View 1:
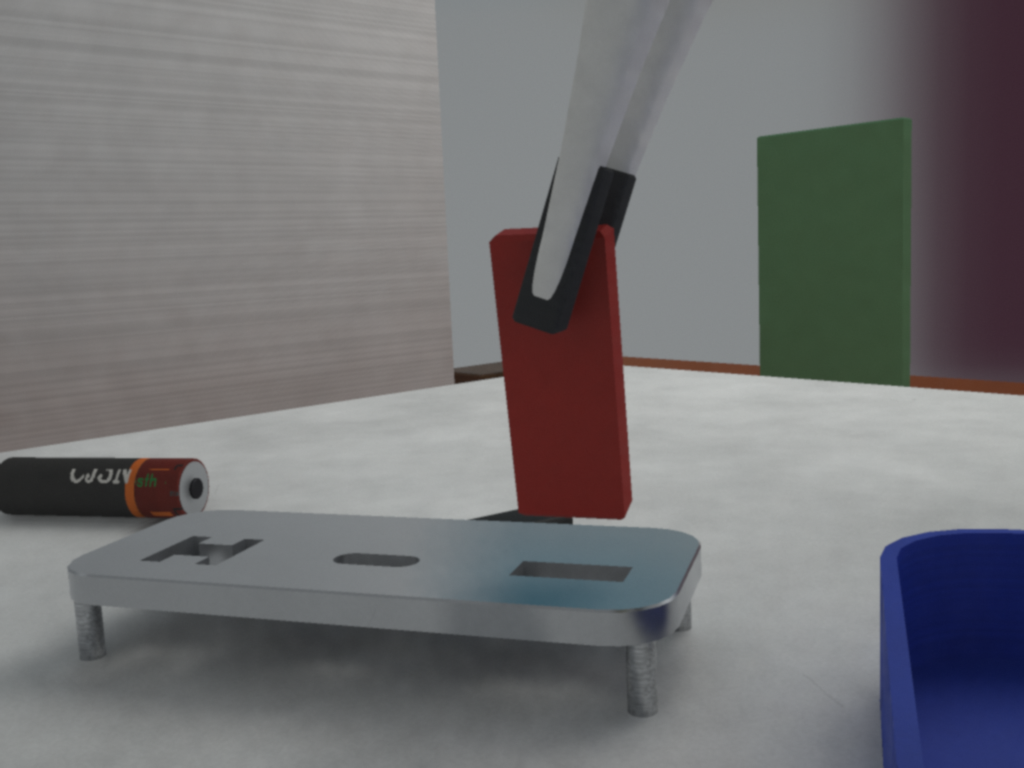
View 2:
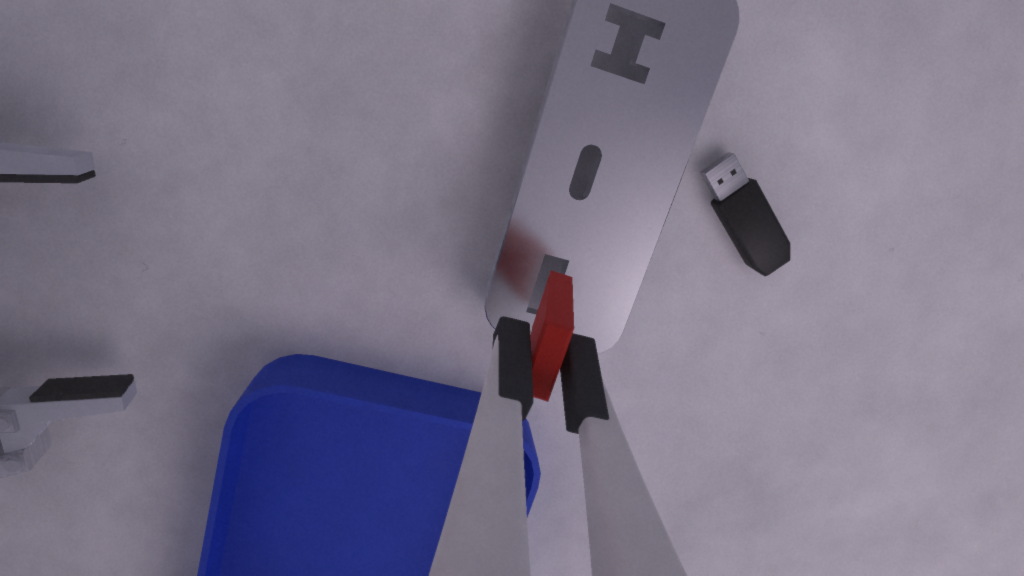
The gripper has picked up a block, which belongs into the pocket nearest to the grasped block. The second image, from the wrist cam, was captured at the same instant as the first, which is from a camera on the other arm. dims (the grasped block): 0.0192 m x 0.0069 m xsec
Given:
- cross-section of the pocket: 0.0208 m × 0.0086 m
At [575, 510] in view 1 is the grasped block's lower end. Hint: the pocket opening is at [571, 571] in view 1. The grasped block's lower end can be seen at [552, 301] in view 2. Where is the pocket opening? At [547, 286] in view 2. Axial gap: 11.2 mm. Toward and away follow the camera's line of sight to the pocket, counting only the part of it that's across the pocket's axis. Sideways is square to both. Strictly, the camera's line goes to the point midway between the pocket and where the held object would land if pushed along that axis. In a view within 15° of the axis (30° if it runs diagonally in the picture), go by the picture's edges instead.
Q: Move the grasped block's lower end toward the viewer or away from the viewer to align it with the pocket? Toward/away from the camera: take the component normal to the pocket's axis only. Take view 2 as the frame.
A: toward
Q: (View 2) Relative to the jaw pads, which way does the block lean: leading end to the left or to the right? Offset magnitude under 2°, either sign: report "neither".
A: right
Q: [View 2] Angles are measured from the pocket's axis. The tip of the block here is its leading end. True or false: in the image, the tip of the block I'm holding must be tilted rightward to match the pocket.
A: False
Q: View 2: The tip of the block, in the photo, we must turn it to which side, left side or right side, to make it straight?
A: left
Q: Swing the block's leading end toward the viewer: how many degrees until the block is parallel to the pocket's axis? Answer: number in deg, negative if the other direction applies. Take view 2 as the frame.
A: 8
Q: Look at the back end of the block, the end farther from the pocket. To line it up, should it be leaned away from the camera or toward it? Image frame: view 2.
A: Away
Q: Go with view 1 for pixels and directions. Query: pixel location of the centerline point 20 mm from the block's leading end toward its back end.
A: [566, 406]
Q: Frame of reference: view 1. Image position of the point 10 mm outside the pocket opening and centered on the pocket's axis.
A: [569, 517]
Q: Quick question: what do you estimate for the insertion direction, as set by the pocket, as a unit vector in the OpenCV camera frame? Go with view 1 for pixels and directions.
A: [0.04, 0.99, 0.13]
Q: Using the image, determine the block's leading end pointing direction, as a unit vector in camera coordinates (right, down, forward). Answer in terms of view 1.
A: [0.10, 0.94, 0.32]
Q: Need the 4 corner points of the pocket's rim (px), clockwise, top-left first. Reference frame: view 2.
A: [544, 253], [569, 260], [550, 318], [526, 312]
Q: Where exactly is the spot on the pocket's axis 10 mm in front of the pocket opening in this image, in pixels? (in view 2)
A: [552, 296]
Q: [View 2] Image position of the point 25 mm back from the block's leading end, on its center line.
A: [549, 326]
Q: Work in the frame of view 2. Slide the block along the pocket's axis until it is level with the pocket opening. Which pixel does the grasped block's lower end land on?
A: [546, 290]
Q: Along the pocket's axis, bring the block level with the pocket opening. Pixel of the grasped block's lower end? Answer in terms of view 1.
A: [578, 571]
